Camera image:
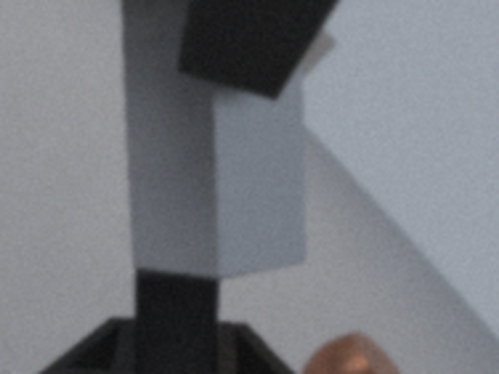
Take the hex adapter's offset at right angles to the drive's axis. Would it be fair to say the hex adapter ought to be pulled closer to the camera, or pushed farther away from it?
pushed
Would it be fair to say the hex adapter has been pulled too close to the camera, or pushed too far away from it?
pulled
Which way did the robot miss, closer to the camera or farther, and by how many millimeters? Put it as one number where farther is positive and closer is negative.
-4.2 mm
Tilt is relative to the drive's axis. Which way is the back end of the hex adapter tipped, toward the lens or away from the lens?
Away from the lens
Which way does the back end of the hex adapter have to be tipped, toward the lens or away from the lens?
Toward the lens
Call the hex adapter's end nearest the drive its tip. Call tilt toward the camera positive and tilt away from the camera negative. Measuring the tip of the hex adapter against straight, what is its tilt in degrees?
+9°
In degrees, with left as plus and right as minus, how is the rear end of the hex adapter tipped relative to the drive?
+4°
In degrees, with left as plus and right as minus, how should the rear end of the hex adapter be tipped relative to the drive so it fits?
-4°
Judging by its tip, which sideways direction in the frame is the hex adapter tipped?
Right
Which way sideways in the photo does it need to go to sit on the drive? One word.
left
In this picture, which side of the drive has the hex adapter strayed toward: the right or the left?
It has strayed toward the right.
